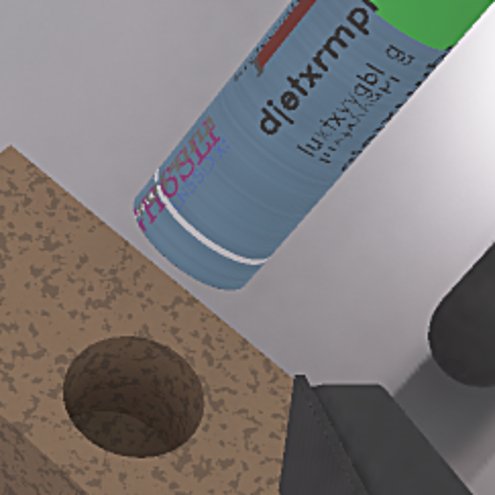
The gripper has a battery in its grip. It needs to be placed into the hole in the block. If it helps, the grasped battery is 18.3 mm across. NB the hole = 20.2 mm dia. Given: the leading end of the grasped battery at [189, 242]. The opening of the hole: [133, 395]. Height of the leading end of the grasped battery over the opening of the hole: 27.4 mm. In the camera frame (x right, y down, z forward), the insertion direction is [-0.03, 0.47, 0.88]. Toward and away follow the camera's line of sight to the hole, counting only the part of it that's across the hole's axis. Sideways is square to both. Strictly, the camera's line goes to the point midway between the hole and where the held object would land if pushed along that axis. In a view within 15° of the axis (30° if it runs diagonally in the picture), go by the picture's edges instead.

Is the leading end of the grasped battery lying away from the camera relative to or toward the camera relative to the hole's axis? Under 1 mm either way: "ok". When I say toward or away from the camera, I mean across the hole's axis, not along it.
Away
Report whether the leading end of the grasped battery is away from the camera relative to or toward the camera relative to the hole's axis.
Away
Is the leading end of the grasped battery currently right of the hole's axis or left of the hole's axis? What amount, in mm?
0 mm
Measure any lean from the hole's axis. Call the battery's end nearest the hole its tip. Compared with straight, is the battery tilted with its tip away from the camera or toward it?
It's tilted with its tip toward the camera.
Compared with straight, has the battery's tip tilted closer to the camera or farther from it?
Closer to the camera.
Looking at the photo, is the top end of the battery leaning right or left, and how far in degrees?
Right, 19.4°
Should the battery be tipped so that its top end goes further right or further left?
left
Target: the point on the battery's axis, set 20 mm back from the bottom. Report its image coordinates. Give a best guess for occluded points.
[286, 125]
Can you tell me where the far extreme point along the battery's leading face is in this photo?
[189, 208]
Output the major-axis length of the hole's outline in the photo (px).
143
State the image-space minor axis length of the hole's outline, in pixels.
119
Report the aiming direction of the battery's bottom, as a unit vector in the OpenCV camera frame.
[-0.49, 0.64, 0.60]
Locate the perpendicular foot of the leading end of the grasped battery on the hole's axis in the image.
[171, 285]
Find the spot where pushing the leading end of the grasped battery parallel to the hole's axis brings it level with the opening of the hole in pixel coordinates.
[150, 355]
